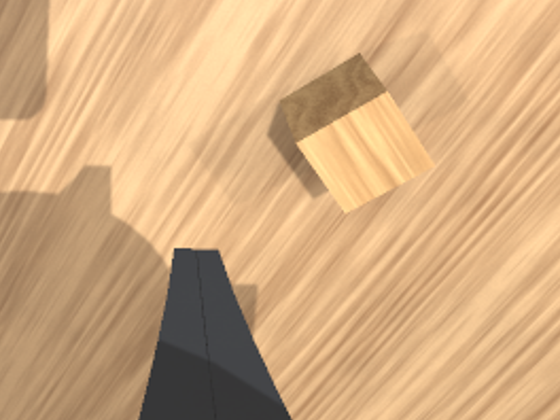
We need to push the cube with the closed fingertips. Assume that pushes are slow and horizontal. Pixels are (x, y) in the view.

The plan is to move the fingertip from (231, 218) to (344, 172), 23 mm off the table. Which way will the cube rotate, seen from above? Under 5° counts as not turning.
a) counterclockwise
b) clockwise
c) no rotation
a

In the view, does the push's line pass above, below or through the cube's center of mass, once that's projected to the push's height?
Below it

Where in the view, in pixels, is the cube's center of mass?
(352, 131)

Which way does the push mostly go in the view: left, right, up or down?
right
